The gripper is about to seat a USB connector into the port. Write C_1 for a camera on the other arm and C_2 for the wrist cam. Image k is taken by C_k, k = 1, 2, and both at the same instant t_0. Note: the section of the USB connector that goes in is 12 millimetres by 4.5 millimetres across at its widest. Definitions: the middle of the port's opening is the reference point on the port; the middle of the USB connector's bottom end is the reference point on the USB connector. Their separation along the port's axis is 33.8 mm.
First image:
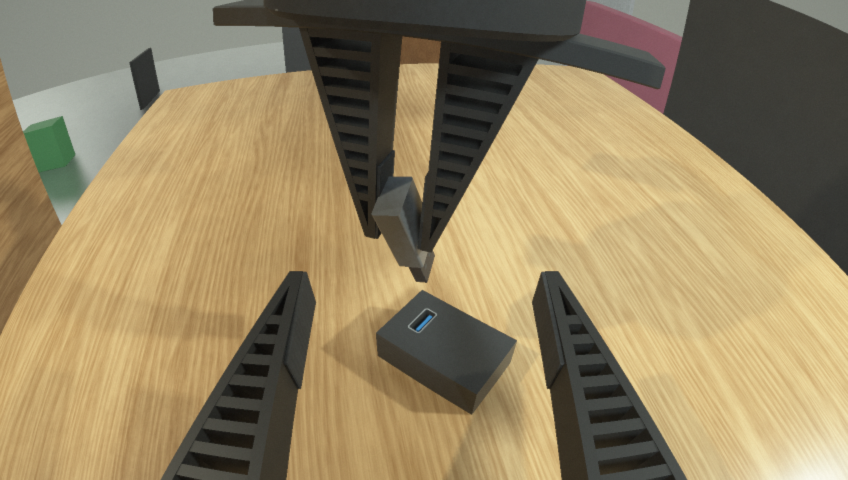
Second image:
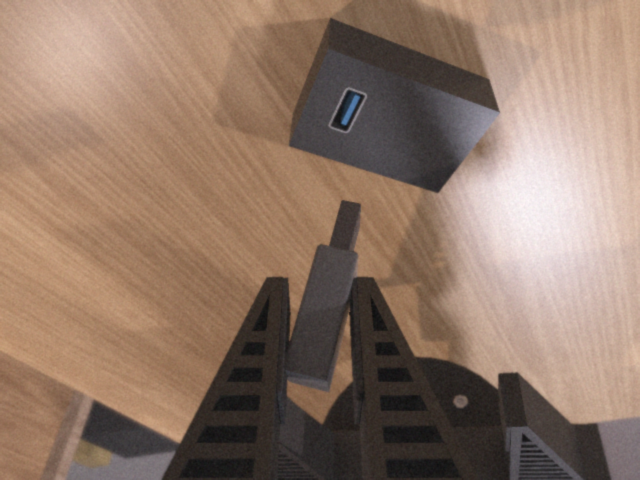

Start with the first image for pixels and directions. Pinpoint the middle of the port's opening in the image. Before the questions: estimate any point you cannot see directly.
[422, 320]
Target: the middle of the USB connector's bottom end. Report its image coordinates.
[425, 268]
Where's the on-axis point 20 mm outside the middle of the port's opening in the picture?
[424, 286]
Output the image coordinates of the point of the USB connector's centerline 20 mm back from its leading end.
[410, 234]
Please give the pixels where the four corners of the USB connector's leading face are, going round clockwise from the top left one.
[423, 254], [435, 255], [427, 283], [415, 282]
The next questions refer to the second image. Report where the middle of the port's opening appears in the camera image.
[347, 111]
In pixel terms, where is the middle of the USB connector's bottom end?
[351, 213]
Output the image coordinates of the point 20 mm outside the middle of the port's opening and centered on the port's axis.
[346, 160]
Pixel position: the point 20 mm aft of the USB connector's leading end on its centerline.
[329, 294]
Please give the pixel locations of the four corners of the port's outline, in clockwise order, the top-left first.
[347, 88], [365, 95], [347, 132], [329, 126]
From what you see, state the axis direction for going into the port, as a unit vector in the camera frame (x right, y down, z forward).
[0.04, -0.76, 0.65]
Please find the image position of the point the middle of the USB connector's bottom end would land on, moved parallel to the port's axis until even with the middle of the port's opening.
[351, 124]
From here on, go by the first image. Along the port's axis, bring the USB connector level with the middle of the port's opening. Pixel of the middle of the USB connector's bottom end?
[422, 328]
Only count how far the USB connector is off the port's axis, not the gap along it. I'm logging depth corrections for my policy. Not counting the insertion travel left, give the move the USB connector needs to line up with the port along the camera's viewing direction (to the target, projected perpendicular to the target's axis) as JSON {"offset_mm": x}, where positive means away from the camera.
{"offset_mm": 4}
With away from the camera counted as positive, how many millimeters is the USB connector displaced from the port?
-4 mm
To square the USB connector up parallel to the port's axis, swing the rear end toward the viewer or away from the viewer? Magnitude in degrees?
13° away
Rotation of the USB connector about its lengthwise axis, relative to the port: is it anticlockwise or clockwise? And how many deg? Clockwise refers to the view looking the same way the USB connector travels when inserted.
20° anticlockwise
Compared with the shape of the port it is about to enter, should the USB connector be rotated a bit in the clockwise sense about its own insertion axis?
Yes
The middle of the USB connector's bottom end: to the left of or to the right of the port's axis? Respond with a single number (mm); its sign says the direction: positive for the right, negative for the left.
0
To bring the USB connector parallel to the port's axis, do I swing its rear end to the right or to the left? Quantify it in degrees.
16° right
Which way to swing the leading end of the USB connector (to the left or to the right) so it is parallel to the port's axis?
left
